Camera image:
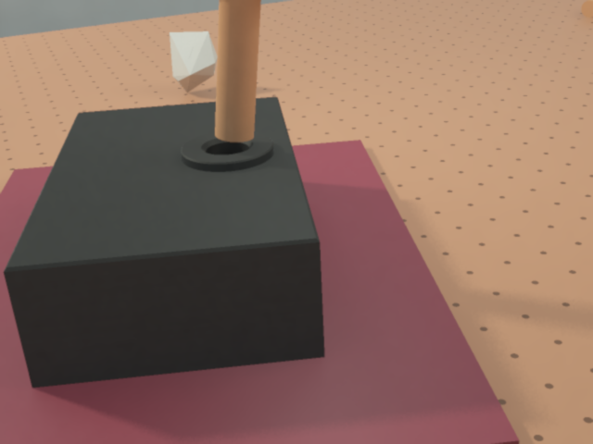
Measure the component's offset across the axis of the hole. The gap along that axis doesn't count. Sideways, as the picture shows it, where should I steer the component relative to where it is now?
Further left
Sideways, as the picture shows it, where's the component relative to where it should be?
Too far right
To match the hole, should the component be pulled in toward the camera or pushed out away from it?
Pushed out
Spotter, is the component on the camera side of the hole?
Yes
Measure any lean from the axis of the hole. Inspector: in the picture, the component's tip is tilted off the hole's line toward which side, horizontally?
Left
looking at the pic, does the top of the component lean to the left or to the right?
right
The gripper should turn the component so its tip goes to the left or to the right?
So the tip goes to the right.
